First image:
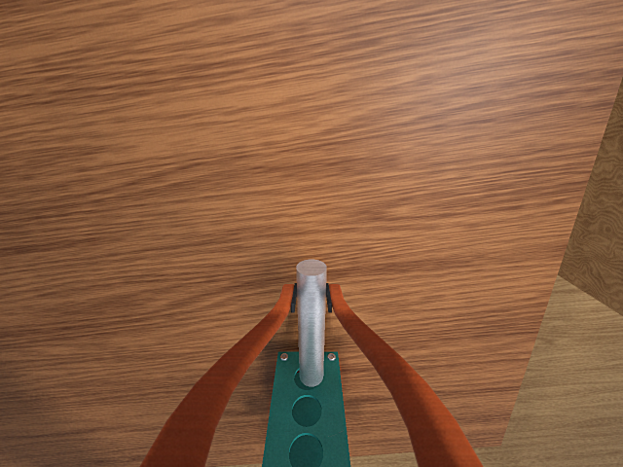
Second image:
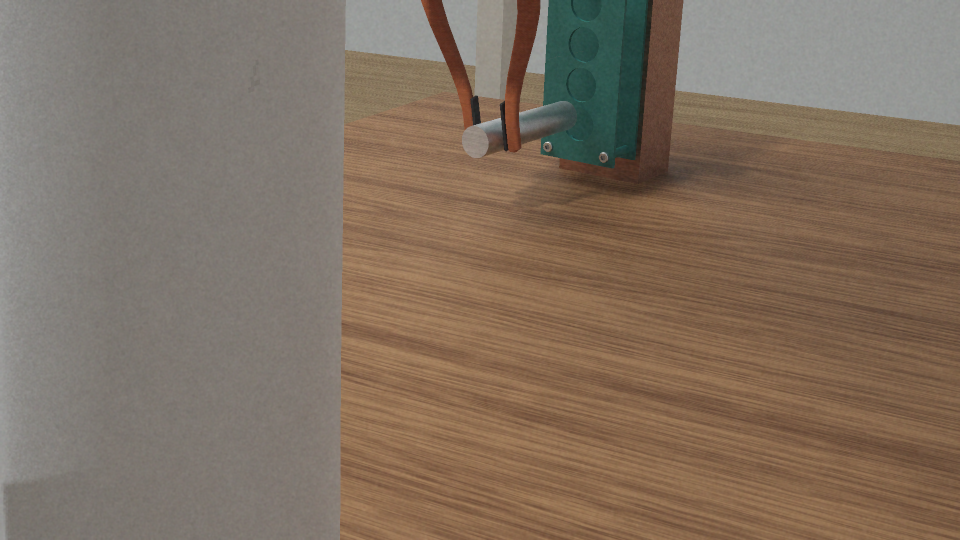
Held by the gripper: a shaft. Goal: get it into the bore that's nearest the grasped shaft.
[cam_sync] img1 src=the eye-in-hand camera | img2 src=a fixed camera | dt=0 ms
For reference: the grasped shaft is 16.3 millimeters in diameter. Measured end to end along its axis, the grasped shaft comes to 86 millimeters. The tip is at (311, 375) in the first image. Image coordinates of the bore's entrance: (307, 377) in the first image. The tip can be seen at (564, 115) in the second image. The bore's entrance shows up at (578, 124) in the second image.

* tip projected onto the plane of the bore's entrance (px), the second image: (574, 112)
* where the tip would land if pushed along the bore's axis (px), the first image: (311, 385)
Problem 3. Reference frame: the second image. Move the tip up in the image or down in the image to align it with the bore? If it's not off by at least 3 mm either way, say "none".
down
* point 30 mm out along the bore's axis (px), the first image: (307, 347)
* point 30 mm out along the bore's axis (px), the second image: (550, 133)
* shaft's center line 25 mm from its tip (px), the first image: (311, 348)
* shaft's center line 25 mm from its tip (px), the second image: (540, 122)
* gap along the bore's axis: 11 mm
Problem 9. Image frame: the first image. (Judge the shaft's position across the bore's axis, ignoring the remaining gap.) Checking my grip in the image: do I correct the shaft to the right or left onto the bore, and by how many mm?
Left, 3 mm
